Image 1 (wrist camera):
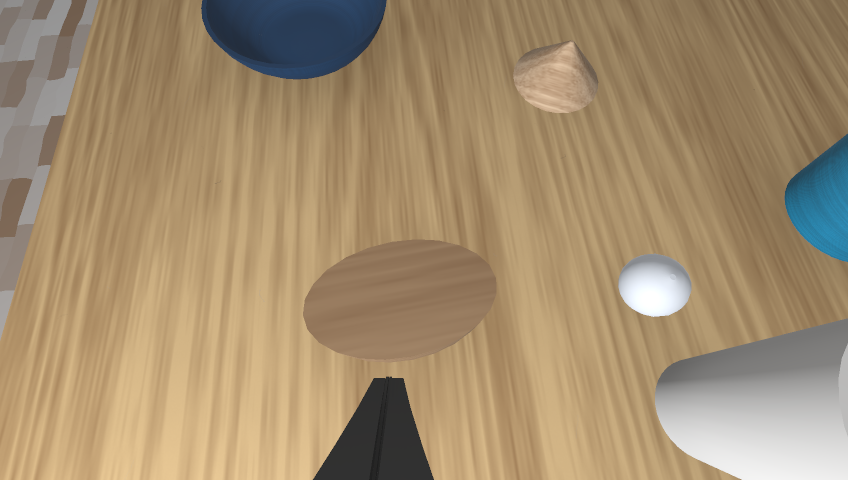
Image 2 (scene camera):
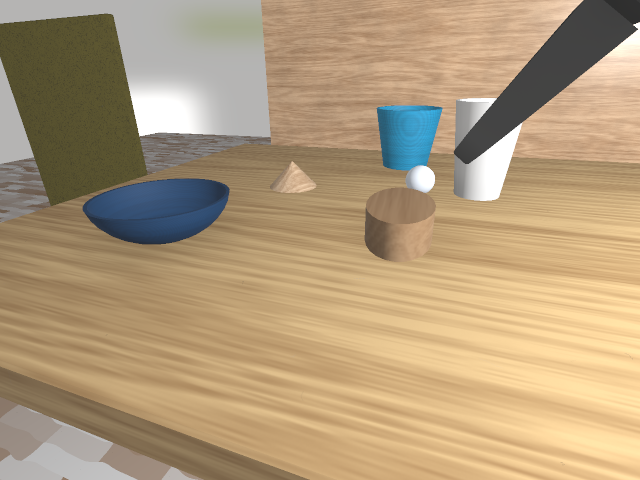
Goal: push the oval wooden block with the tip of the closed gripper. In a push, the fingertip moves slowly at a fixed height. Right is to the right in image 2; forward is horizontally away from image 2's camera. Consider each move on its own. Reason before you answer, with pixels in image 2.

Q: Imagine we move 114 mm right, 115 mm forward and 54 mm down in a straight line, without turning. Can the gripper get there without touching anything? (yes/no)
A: Path of the gripper's tip: (460, 157) to (522, 184)
Height above the table: 70 mm to 16 mm
Nothing is in the way.
Answer: yes

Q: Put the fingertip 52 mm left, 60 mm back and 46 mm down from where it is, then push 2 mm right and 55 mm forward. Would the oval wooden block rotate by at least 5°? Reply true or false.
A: Center of mass: (399, 220)
Path: (399, 253) to (387, 221)
Looking along the push, its line passes 13 mm left of the center of mass.
Pushing on the left turns it clockwise.
Answer: true

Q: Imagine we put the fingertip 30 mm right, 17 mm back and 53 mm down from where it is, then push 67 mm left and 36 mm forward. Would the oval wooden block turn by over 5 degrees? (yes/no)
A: Center of mass: (399, 220)
Path: (498, 233) to (398, 217)
The line of the push goes through the center of mass.
That leaves almost no lever to turn it.
Answer: no

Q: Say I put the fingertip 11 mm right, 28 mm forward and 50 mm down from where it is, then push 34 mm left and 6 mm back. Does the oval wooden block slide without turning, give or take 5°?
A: Center of mass: (399, 220)
Path: (453, 209) to (414, 212)
Looking along the push, its line passes 1 mm right of the center of mass.
That leaves almost no lever to turn it.
Answer: Yes

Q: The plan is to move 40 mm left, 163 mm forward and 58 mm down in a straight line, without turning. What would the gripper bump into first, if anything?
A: Path of the gripper's tip: (460, 157) to (371, 178)
Height above the table: 70 mm to 12 mm
After 125 mm, a finger hits the cup at (475, 102).
Answer: The cup
